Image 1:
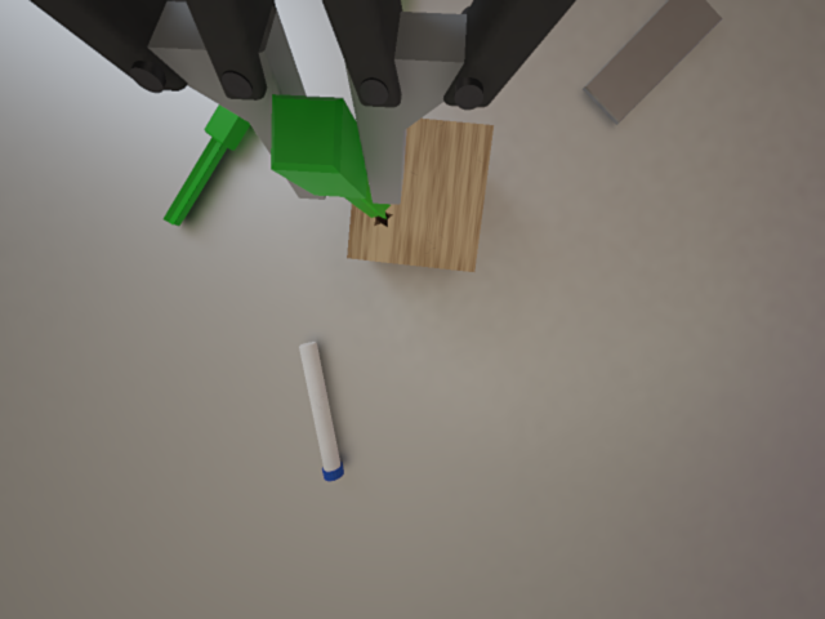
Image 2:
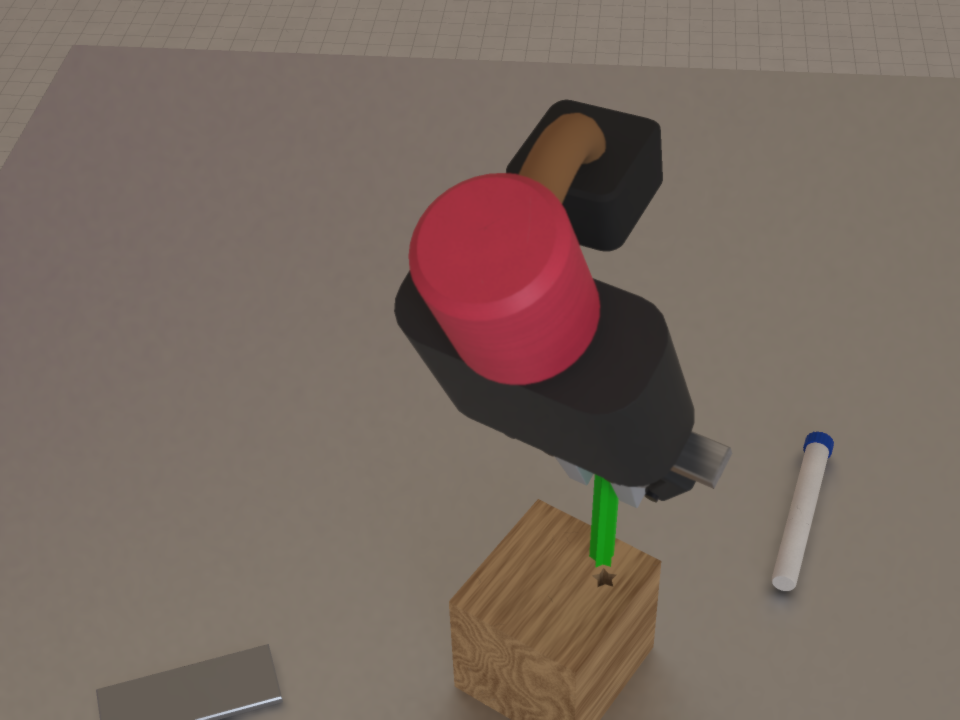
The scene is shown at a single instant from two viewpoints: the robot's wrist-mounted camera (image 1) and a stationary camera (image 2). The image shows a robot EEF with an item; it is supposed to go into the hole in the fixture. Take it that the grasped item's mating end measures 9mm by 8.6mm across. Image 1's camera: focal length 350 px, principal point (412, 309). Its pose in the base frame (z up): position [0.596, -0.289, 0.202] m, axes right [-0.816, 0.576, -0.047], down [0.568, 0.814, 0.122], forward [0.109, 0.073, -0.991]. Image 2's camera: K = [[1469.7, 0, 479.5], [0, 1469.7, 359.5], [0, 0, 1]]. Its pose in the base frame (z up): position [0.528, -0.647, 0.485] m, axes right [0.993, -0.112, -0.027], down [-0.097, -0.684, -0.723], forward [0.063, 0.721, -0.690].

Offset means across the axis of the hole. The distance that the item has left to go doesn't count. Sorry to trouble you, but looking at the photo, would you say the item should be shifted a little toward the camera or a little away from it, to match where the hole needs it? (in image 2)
away
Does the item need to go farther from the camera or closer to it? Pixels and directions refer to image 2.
Farther from the camera, by 1 mm.
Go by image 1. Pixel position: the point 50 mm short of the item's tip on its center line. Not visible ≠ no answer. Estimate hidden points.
(346, 175)
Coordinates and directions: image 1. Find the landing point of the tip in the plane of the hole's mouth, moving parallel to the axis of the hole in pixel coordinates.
(383, 213)
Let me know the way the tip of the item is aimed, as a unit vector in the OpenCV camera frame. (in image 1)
[0.07, -0.12, 0.99]
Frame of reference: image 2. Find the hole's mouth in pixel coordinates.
(604, 578)
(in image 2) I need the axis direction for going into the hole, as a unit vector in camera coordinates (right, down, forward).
[0.03, 0.72, 0.69]
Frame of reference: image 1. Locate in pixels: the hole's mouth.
(381, 217)
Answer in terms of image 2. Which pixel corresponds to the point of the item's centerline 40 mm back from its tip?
(607, 487)
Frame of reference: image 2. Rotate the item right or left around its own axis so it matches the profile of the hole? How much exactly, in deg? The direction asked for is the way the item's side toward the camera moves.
Left, 2 degrees
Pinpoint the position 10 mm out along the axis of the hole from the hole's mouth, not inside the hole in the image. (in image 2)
(605, 561)
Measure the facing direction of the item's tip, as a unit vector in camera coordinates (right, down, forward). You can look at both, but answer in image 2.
[0.01, 0.72, 0.70]
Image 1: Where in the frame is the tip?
(379, 208)
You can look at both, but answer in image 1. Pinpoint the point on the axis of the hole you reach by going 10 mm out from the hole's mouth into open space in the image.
(378, 213)
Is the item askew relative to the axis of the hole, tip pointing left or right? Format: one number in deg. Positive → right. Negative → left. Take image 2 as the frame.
-1
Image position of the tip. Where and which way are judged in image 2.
(601, 559)
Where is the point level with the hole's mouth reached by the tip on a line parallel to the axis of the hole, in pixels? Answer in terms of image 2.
(600, 580)
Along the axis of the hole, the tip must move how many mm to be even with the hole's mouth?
12 mm
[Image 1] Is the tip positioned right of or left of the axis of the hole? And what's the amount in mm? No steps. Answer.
Right, 1 mm
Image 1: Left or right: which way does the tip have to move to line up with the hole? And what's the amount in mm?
Left, 1 mm
